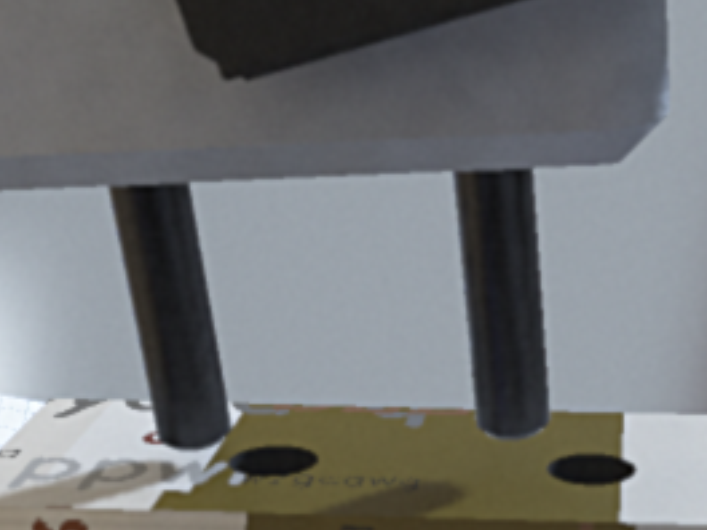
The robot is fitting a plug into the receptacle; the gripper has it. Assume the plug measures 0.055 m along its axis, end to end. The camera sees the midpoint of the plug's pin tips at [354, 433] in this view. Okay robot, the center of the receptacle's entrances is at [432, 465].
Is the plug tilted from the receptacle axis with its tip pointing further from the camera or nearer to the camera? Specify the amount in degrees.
5° further
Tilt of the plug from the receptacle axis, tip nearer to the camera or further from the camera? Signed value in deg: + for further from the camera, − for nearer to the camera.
5
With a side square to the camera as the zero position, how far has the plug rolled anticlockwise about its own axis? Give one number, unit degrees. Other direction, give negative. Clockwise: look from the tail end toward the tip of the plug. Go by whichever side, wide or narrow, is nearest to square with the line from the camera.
-12
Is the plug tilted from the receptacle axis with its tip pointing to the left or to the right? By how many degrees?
5° right
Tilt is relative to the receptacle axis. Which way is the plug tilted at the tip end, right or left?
Right
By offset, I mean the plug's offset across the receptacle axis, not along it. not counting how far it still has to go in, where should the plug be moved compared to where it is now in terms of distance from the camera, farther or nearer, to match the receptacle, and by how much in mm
nearer, 0.9 mm
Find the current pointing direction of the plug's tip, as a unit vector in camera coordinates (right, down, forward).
[0.05, 0.87, 0.50]
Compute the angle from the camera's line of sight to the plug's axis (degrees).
65
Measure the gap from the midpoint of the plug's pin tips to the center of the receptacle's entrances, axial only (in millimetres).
1.8
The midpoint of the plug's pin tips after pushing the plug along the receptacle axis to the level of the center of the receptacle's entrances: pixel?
[355, 461]
